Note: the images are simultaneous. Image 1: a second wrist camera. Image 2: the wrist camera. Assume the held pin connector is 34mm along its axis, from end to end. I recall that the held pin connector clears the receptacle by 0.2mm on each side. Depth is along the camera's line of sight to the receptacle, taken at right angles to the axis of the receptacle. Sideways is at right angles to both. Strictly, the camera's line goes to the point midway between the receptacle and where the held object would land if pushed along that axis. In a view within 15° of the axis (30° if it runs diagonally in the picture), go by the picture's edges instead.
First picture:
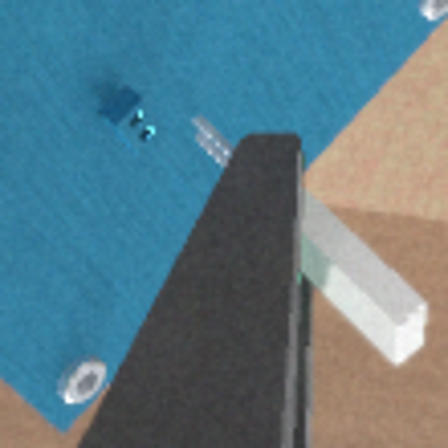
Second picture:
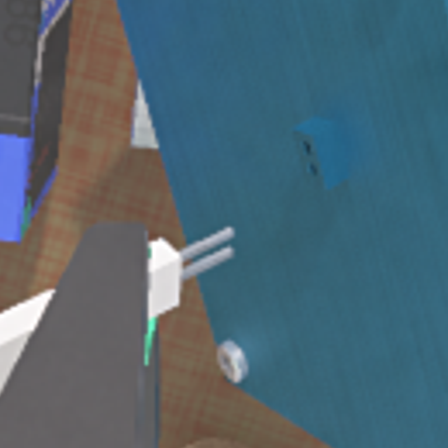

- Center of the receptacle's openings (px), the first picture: (141, 127)
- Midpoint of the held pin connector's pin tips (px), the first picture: (197, 127)
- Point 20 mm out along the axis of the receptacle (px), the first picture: (256, 219)
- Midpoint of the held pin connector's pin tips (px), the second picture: (230, 241)
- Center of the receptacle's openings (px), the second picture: (309, 159)
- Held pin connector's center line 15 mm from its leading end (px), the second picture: (109, 300)
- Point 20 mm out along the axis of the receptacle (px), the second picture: (151, 247)
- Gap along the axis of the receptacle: 10 mm
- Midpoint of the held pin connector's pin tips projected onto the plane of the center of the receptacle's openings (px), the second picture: (307, 197)
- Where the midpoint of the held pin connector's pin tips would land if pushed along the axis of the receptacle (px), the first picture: (140, 82)
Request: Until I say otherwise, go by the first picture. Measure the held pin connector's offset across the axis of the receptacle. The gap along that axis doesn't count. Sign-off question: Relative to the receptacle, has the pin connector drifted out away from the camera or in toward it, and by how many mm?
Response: In toward the camera, 5 mm
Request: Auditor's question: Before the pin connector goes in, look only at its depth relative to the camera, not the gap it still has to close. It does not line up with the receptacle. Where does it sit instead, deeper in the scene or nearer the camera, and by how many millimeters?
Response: Nearer the camera, 5 mm
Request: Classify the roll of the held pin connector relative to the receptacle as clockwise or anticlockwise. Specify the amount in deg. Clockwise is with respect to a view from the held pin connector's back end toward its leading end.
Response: Can't tell exactly from this view: somewhere between 45 deg clockwise and 15 deg clockwise. I'd look again from closer, or from another side.
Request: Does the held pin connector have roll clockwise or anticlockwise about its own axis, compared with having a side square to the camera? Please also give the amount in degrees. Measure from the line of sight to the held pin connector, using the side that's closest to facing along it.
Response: Unclear from this view: probably between 39 deg clockwise and 8 deg anticlockwise. I'd look again from closer, or from another side.
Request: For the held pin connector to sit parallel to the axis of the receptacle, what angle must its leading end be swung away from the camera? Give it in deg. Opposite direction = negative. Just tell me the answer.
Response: 6
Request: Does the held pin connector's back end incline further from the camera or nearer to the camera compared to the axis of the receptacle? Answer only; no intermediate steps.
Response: Further
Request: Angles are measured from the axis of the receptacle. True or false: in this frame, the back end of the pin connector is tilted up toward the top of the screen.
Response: False
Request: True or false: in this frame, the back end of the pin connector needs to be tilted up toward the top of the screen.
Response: True
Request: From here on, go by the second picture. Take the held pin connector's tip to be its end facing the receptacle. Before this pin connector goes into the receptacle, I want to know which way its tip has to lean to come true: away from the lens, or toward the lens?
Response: Toward the lens
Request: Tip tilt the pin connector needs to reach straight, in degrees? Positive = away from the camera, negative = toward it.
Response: -6°
